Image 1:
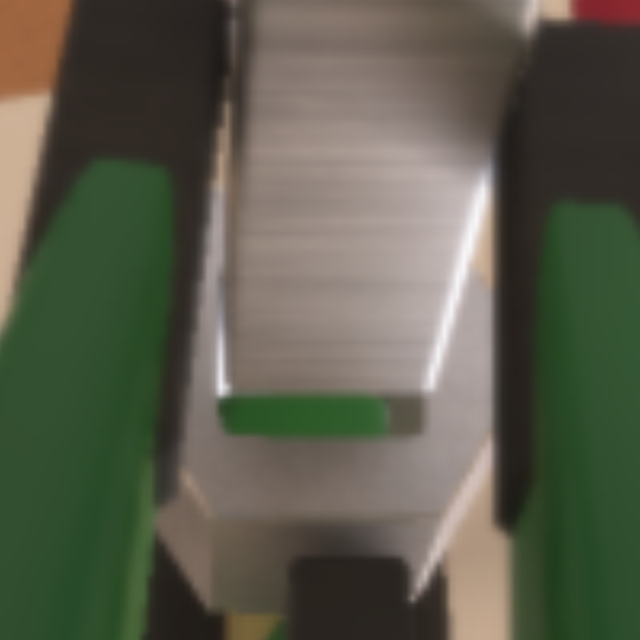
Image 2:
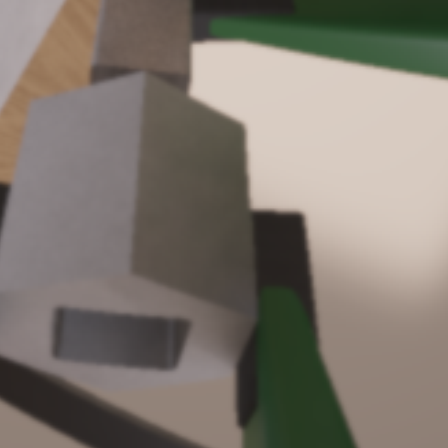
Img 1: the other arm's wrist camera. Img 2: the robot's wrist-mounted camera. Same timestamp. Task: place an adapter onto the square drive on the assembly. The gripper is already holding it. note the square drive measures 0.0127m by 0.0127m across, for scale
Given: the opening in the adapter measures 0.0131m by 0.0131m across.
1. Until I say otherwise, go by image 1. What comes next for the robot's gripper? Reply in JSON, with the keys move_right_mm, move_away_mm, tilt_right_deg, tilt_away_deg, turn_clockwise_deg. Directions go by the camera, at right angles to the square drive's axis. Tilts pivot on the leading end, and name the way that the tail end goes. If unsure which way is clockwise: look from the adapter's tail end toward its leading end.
{"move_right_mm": 0.0, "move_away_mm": 0.0, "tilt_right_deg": 0, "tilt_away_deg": 0, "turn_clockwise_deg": 0}
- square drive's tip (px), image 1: (327, 302)
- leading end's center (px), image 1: (320, 349)
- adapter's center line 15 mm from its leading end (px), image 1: (309, 422)
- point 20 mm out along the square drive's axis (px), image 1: (311, 409)
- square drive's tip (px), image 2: (137, 103)
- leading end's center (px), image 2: (133, 151)
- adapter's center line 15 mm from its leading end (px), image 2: (125, 253)
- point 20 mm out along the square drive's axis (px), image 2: (126, 231)
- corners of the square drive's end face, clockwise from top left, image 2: (90, 63), (193, 74), (180, 140), (85, 129)
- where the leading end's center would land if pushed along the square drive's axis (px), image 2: (137, 103)
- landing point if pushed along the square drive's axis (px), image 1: (327, 302)
